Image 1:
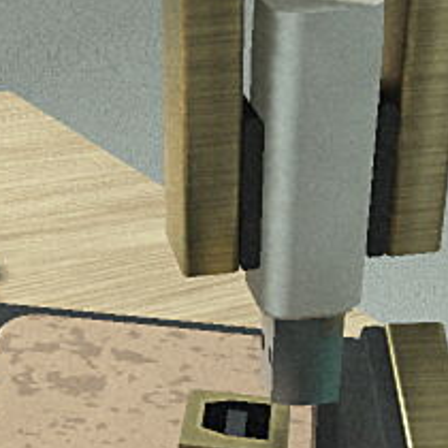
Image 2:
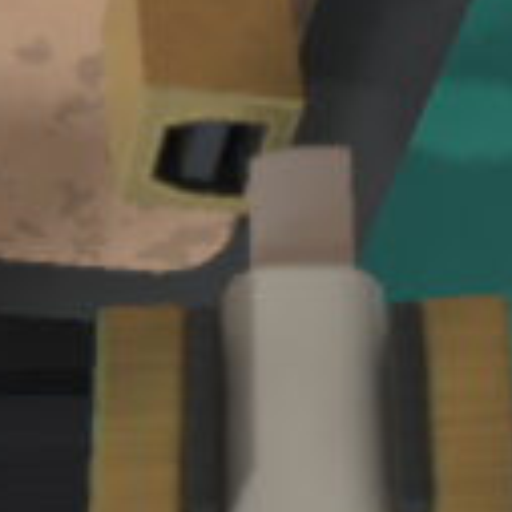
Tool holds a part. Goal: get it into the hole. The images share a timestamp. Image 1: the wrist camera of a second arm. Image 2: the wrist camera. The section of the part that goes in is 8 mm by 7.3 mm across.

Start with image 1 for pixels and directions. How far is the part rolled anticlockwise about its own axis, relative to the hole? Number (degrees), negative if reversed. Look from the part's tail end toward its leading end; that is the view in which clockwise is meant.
16
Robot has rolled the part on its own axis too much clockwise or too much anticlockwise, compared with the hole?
anticlockwise
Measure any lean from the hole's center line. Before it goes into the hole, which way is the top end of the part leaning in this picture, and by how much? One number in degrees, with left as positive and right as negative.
4°
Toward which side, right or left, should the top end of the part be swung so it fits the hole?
right
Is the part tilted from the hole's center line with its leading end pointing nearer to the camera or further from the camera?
Further
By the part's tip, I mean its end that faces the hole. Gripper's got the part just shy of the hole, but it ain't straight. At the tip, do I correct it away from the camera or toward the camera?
Toward
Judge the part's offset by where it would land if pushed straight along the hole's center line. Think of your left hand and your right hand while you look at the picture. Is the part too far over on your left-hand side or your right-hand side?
It's too far over on the right-hand side.
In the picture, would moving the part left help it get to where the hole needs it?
Yes
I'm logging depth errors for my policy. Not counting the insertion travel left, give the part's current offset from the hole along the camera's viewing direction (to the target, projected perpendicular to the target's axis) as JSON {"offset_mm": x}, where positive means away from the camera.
{"offset_mm": 2.2}
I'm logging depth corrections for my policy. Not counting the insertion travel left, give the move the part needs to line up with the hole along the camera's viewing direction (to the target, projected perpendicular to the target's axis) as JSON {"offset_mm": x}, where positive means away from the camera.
{"offset_mm": -2.2}
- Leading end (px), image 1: (296, 388)
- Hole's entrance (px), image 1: (236, 418)
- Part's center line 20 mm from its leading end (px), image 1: (305, 224)
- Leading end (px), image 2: (299, 181)
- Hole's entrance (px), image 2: (206, 157)
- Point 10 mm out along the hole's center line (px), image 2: (218, 260)
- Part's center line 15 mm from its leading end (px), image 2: (304, 347)
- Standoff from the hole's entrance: 3.5 mm
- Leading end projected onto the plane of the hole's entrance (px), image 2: (294, 146)
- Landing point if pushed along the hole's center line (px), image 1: (292, 415)
